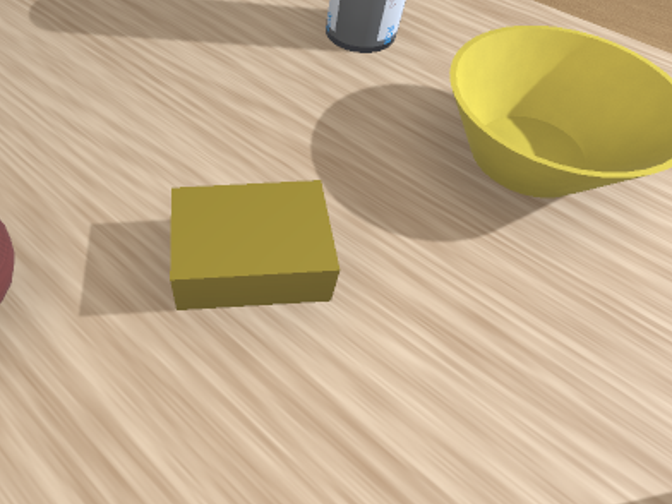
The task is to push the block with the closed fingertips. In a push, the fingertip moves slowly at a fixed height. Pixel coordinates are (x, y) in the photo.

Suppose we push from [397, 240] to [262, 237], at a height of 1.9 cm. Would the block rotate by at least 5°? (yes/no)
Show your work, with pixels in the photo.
In the photo, it goes mostly left.
The center of mass is at [250, 243]. Projected to the push's height, it's at [250, 238].
The push's line passes through the center of mass.
Pushing left, through the center of mass, slides it with almost no turn.
Answer: no
